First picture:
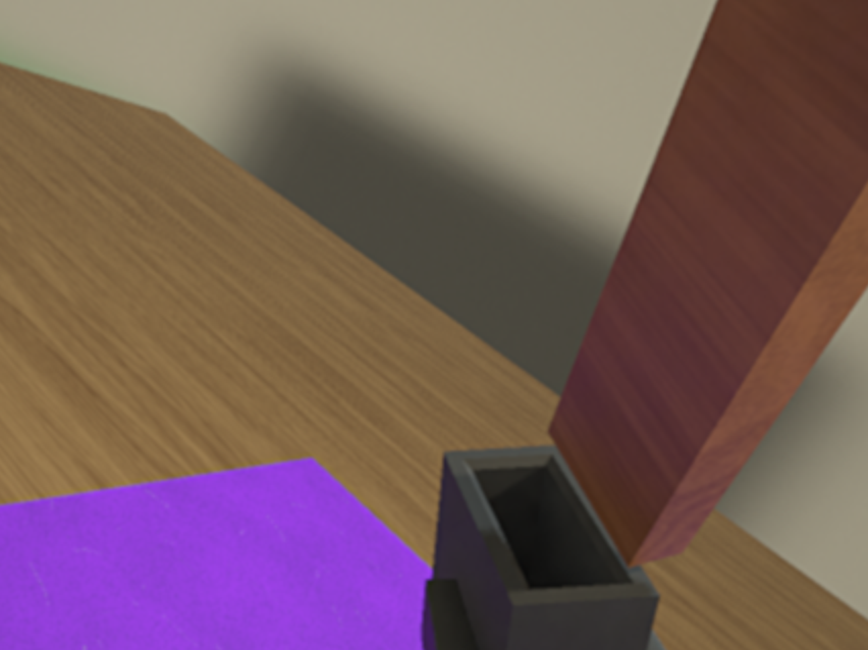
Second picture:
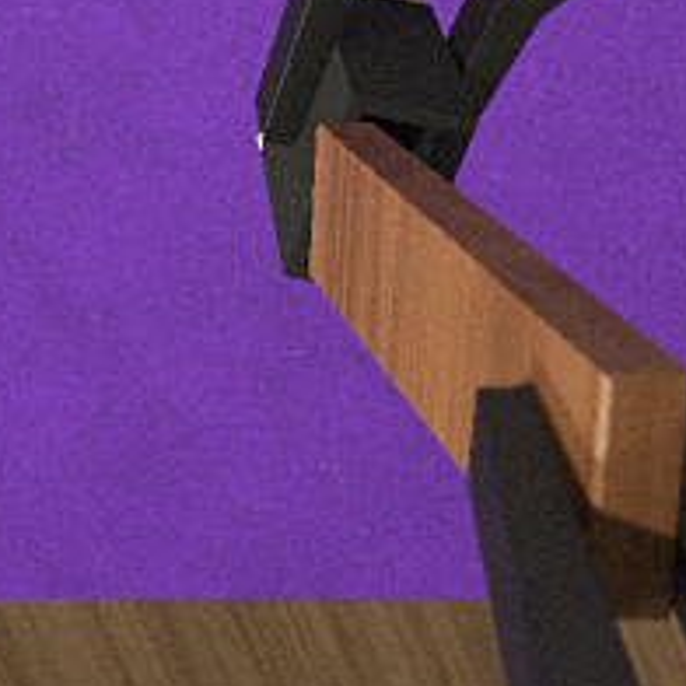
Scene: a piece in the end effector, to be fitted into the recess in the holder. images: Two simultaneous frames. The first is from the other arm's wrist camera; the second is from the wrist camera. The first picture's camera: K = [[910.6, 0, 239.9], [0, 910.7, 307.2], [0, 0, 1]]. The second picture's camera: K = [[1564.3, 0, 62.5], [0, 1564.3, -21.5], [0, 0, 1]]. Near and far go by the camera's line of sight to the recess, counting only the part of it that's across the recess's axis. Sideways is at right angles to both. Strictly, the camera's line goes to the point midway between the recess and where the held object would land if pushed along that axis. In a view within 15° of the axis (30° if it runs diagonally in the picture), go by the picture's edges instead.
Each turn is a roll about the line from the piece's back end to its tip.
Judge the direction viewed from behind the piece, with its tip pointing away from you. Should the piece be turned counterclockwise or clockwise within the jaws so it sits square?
Counterclockwise
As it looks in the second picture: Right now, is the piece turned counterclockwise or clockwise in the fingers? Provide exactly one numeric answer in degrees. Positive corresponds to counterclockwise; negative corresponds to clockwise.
-4
